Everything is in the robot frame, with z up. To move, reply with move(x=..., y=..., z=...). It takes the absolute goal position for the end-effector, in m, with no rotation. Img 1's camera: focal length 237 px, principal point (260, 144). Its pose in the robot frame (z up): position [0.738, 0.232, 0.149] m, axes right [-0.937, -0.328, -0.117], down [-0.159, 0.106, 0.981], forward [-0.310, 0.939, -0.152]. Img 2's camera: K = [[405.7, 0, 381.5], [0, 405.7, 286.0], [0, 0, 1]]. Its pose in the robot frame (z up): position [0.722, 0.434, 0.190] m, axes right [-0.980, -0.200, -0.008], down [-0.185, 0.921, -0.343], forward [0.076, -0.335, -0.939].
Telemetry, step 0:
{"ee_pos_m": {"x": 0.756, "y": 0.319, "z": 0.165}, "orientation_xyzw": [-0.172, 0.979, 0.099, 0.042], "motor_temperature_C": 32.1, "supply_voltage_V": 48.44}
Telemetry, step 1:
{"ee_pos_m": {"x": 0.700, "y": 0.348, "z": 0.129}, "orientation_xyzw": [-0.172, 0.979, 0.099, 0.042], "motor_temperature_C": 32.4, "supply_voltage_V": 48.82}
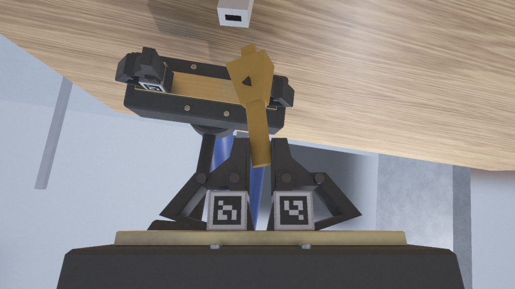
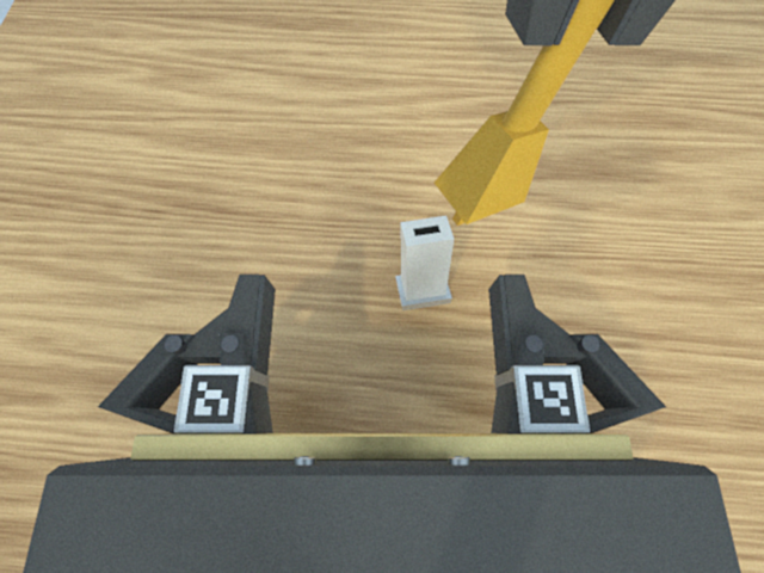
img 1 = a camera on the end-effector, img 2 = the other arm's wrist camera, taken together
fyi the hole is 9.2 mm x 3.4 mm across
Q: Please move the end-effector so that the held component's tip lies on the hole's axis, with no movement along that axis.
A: move(x=0.713, y=0.344, z=0.127)

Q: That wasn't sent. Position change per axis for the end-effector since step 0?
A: {"x": -0.056, "y": 0.029, "z": -0.036}

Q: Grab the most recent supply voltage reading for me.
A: 48.82 V

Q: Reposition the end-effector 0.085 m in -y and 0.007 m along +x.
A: move(x=0.707, y=0.263, z=0.129)
